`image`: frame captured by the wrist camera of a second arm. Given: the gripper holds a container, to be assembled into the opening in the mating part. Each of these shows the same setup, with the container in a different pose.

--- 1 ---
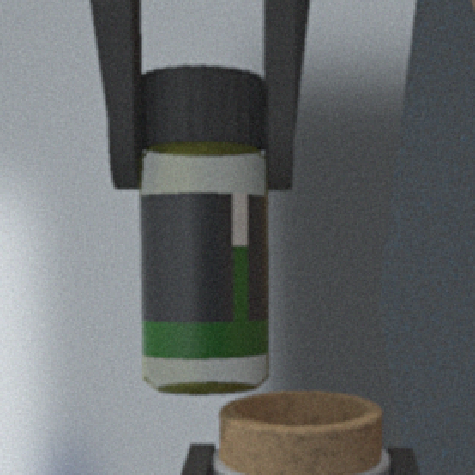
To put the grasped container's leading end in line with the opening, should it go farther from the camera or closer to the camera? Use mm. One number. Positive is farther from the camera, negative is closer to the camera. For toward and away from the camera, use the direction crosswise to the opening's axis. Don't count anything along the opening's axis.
-2.6
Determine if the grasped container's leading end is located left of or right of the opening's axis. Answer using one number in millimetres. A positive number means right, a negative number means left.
-16.7
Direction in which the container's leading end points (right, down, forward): [0.00, 1.00, 0.08]

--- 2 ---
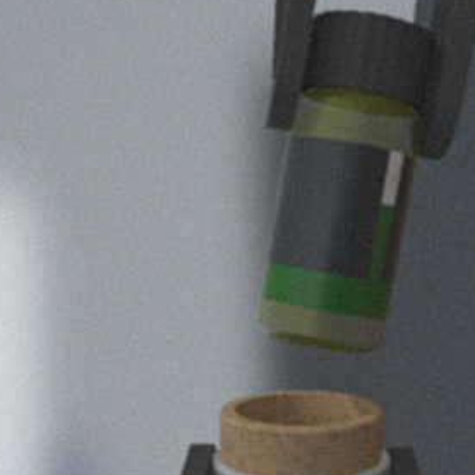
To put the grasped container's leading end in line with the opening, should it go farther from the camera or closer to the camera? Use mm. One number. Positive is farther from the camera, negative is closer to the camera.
-0.3
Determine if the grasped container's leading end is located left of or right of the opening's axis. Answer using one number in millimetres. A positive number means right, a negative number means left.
2.8
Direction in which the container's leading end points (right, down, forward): [-0.17, 0.98, 0.09]
